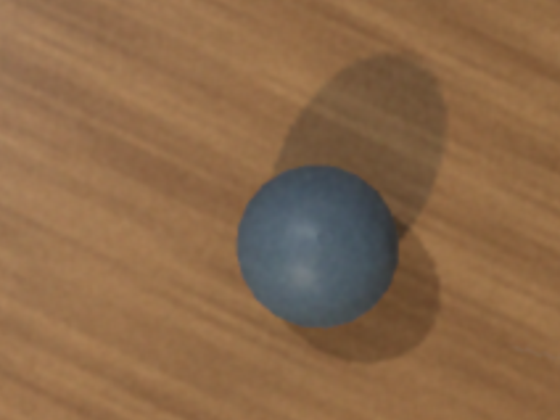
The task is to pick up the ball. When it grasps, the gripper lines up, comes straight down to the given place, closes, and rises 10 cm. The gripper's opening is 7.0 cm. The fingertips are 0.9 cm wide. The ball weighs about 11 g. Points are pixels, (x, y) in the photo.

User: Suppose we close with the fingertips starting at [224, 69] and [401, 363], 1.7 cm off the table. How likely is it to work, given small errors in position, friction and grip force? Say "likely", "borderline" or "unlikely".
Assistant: likely
